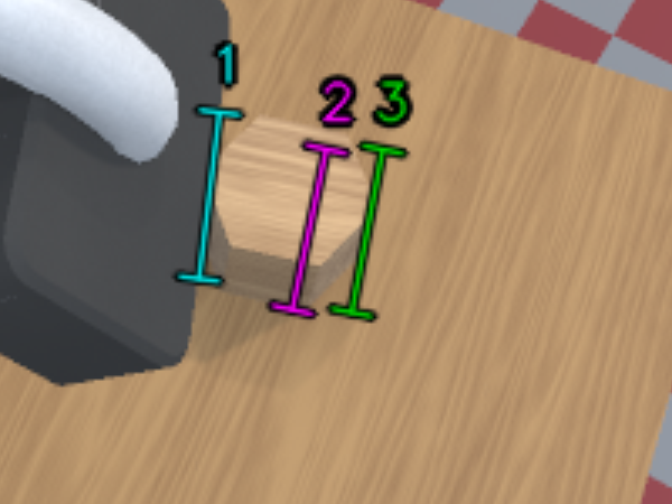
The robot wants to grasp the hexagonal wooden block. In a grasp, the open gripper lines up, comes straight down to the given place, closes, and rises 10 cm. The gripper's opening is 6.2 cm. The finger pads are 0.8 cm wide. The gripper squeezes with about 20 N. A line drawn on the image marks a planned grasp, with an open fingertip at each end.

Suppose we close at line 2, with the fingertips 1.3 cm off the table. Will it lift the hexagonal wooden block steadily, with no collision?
Yes.
